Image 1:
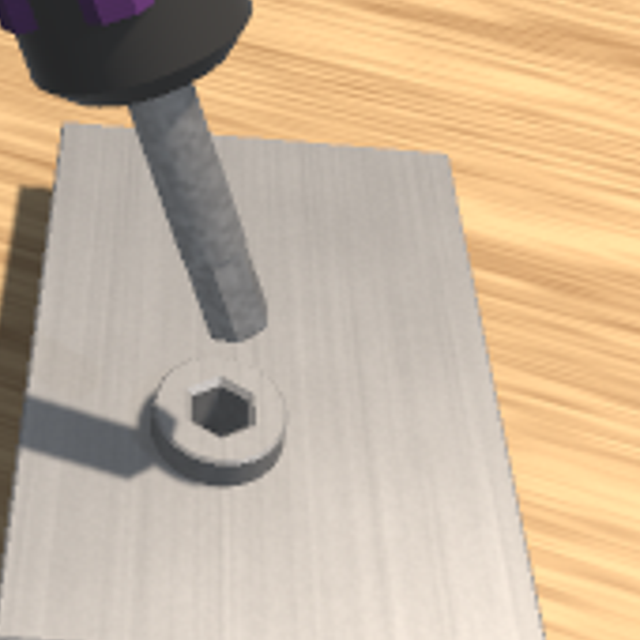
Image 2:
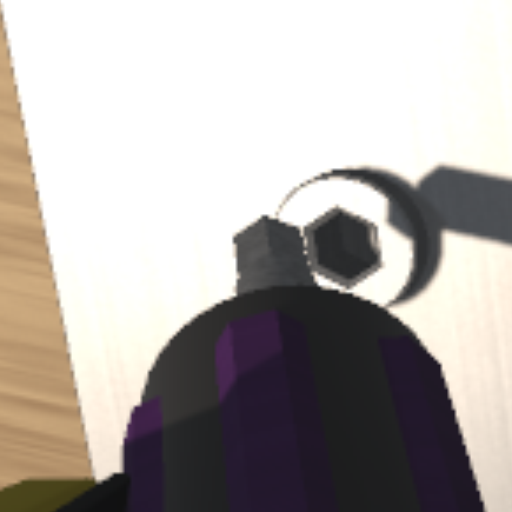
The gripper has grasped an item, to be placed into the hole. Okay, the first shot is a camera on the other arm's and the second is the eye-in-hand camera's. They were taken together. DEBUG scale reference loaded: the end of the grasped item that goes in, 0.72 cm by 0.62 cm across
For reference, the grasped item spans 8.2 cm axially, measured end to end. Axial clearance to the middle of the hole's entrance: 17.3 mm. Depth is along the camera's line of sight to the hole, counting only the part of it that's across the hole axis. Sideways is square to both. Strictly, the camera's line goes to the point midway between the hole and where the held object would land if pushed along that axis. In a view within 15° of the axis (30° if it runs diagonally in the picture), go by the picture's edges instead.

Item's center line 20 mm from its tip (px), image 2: [284, 336]
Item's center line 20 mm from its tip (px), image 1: [185, 166]
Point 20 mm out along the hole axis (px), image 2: [269, 288]

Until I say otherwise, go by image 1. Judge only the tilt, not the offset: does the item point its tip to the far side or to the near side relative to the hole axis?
Near side

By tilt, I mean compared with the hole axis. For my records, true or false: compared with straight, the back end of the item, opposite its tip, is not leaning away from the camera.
False

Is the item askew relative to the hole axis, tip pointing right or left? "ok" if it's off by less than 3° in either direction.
Right

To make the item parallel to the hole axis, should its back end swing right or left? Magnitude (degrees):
24° right

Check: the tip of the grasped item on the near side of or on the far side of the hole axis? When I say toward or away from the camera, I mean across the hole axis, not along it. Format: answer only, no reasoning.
Near side

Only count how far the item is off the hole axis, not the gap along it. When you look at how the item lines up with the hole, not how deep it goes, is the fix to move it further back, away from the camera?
Yes
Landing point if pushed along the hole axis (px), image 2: [334, 215]
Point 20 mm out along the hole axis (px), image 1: [239, 285]
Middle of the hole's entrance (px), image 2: [343, 247]
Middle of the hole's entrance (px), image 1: [220, 406]
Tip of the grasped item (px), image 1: [240, 326]
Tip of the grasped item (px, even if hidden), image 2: [270, 247]

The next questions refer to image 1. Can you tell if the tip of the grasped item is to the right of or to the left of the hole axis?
Right

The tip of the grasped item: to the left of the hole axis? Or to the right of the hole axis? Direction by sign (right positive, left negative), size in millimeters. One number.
1
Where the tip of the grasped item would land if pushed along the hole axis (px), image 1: [224, 431]
